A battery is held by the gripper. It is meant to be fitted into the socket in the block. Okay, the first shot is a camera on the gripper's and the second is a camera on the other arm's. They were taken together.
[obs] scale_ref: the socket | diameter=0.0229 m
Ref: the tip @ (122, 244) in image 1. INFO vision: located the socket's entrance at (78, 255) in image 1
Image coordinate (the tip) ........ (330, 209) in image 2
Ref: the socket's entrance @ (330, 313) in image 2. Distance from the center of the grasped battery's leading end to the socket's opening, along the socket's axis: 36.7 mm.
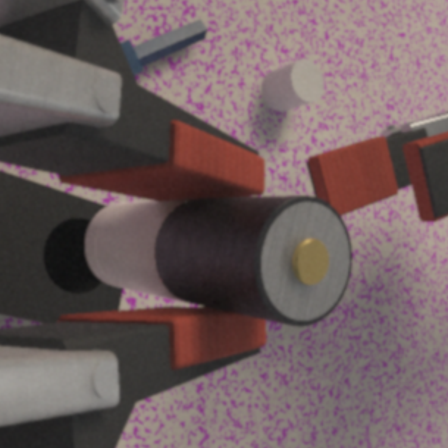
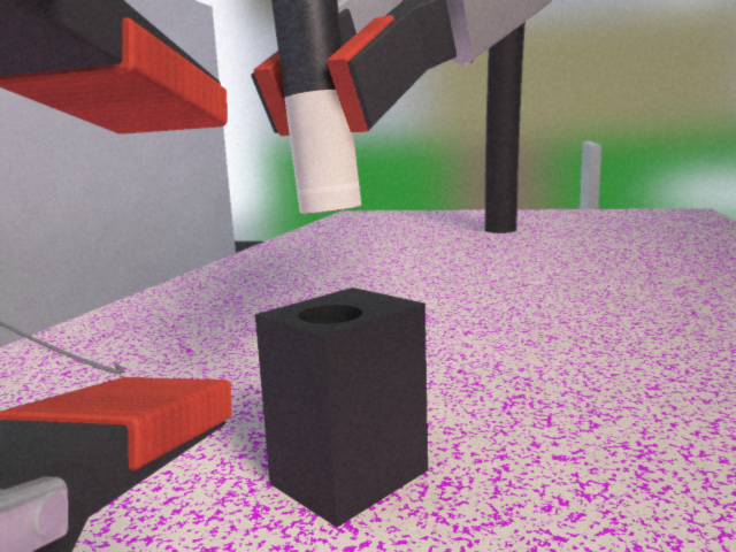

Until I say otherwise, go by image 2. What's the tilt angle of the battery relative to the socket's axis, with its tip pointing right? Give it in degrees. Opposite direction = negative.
4

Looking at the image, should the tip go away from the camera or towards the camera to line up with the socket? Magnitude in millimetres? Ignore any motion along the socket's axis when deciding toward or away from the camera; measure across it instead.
0.7 mm towards

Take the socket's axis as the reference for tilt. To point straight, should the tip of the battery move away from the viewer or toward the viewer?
away

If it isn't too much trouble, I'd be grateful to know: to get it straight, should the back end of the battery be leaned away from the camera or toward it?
Toward
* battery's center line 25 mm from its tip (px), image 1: (170, 248)
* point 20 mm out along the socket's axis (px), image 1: (103, 252)
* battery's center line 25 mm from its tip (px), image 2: (321, 134)
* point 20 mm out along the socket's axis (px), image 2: (327, 258)
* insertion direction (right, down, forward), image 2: [0.05, 0.97, 0.23]
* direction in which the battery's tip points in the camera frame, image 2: [0.12, 0.98, 0.18]
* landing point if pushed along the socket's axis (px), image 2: (336, 313)
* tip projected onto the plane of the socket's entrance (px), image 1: (72, 251)

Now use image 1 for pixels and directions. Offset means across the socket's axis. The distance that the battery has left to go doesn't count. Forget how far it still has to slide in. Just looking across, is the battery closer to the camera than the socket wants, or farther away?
closer

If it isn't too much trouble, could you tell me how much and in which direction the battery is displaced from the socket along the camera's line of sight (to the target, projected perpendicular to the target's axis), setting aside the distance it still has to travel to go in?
1.6 mm toward the camera

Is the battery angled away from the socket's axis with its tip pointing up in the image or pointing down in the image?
up

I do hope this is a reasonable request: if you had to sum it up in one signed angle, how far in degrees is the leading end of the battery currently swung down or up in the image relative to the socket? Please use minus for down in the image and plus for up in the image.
+5°
